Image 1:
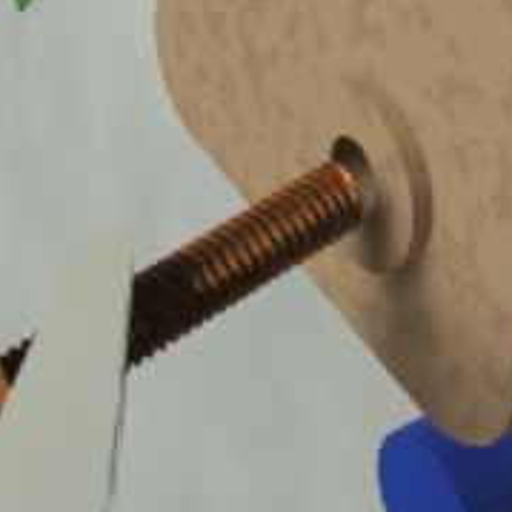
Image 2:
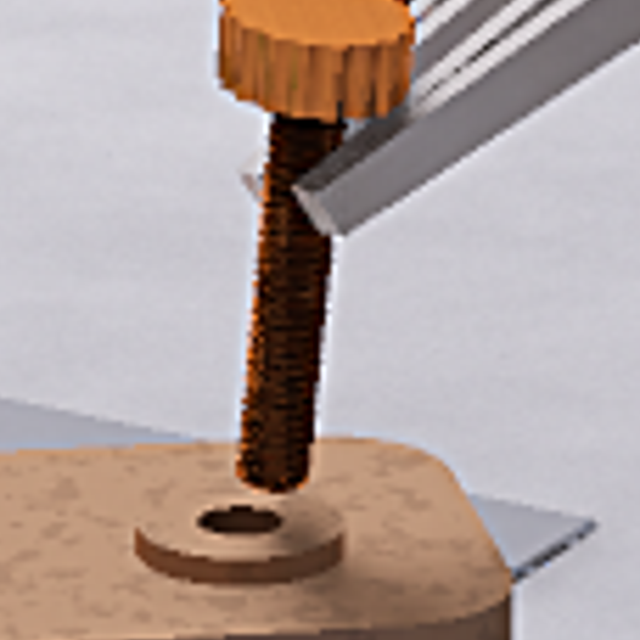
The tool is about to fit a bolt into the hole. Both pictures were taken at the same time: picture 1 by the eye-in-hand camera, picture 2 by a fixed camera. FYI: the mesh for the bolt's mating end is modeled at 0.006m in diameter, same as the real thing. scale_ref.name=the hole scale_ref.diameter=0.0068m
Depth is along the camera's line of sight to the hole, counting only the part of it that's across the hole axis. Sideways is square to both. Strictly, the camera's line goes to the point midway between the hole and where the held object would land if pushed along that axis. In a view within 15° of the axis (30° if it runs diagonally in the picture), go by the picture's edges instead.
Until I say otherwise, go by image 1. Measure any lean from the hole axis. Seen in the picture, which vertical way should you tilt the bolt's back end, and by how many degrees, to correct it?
Up, 8°
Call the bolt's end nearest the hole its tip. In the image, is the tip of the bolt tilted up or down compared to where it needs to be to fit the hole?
up
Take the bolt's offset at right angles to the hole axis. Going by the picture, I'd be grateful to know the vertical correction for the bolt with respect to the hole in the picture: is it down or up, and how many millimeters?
Up, 1.1 mm
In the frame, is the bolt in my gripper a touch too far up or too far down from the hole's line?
down
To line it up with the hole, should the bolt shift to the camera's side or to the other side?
the other side
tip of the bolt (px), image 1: (344, 192)
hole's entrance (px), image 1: (352, 175)
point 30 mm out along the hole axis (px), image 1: (40, 293)
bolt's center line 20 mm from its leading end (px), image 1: (146, 313)
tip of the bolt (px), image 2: (272, 477)
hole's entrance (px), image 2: (240, 521)
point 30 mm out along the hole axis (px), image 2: (239, 147)
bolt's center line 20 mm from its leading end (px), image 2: (295, 243)
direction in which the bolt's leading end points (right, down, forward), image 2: [-0.11, 0.86, 0.50]
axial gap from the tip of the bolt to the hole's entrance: 3.0 mm
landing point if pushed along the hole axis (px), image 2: (272, 513)
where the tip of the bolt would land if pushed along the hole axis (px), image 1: (372, 182)
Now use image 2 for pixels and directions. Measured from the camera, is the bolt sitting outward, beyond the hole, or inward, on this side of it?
Outward
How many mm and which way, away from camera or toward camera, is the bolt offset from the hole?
1.7 mm away from the camera.
